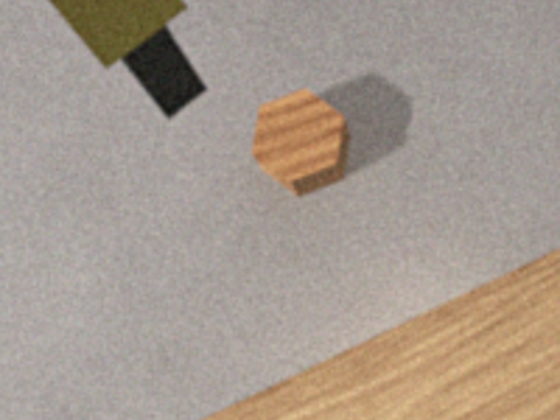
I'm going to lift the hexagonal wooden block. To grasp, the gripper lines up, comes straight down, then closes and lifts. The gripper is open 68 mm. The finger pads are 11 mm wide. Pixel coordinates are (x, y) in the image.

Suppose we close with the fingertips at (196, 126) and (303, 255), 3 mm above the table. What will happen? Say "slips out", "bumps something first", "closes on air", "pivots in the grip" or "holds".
closes on air
